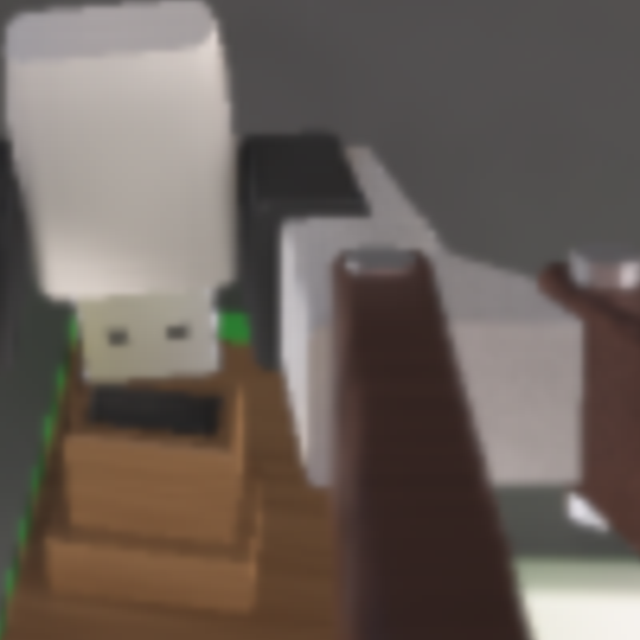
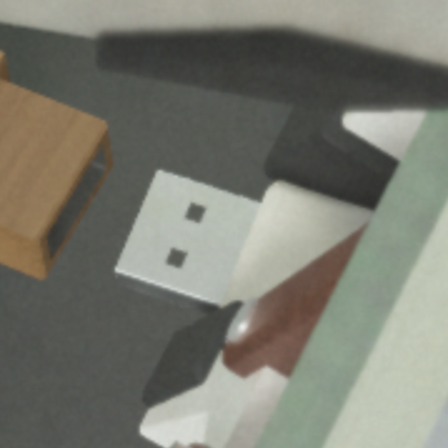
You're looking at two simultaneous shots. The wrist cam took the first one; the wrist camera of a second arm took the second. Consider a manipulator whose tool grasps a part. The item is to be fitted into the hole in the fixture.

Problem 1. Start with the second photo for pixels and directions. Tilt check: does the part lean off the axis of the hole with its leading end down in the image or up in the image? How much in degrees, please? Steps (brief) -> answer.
Leading end at [137, 226]
10 mm back along its center line: [227, 256]
If it were straight, that would be at [224, 261]
The difference has a component of 6.4 px up in the image
At about 9.73 px/mm, that's 6.4 / 9.73 = 0.7 mm
Its tail end leans asin(0.7 / 10) = 4° that way, so its leading end points down in the image
=> 4 degrees down

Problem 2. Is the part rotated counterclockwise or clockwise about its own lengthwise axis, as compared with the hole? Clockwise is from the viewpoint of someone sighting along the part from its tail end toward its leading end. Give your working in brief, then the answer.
Across its leading end, its midline runs from [115, 278] to [158, 176]
Matched to the hole, that would run from [114, 273] to [159, 180]
So it's rolled about 9° counterclockwise
=> counterclockwise

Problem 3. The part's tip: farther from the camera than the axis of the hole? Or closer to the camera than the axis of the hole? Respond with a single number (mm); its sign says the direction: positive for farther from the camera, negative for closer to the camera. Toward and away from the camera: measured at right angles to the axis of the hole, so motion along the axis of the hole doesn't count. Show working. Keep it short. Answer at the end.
The second photo: leading end at [137, 226], hole at [77, 201]
The first photo: leading end at [154, 359], hole at [154, 409]
Let g be the gap along the axis, d the offset away from the second photo's camera, and s the offset downward in the second photo
s ≈ 0.1 mm
In the second photo it looks 6.6 mm out along the axis: 0.95 g + 0.31 d = 6.6
In the first photo it looks 4.4 mm out along the axis: 0.64 g + 0.74 d + 0.22 s = 4.4
Solving: g = 7.0 mm, d = -0.1 mm
=> -0.1

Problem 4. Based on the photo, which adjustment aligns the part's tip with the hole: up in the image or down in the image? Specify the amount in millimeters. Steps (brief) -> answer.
Leading end at [137, 226], hole at [77, 201]
Gap along the axis ≈ 7.0 mm
Pushed straight in, it lands at [76, 202]
Its miss has a component of 0.5 px down in the image
Scale that way ≈ 9.65 px/mm
Offset = 0.5 / 9.65 = 0.1 mm
=> 0.1 mm up
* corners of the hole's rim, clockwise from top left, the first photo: [93, 382], [223, 395], [217, 438], [84, 424]
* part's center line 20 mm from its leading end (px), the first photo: [131, 197]
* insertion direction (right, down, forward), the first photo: [0.01, 0.83, 0.56]
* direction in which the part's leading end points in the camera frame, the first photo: [0.09, 0.84, 0.54]
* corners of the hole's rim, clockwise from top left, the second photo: [103, 142], [107, 168], [51, 261], [46, 236]
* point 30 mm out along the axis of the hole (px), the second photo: [339, 307]
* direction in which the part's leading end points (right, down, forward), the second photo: [-0.94, -0.31, 0.11]
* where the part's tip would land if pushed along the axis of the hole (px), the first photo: [155, 411]
